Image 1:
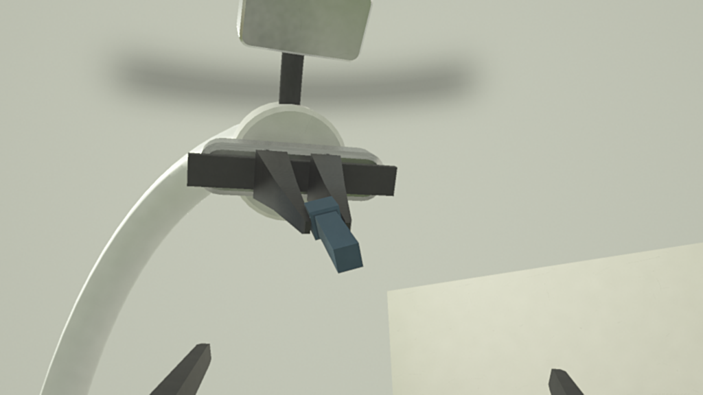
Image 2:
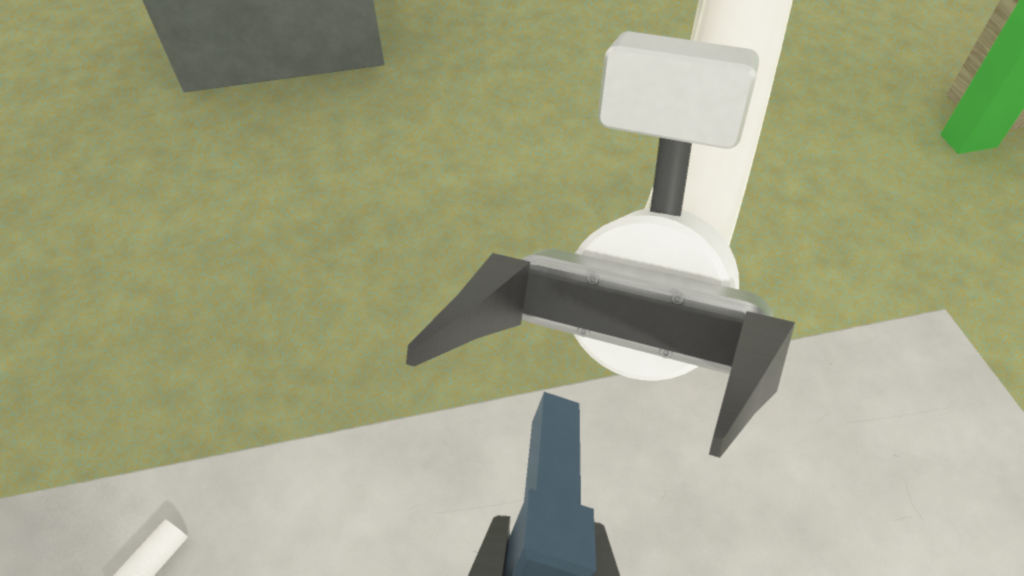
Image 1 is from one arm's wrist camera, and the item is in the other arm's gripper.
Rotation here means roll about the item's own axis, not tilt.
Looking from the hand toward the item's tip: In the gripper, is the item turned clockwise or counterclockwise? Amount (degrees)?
Clockwise, 17 degrees
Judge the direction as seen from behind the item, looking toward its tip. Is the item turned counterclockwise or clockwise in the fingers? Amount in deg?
Clockwise, 17 degrees
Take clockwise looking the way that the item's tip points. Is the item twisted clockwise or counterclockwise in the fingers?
Clockwise
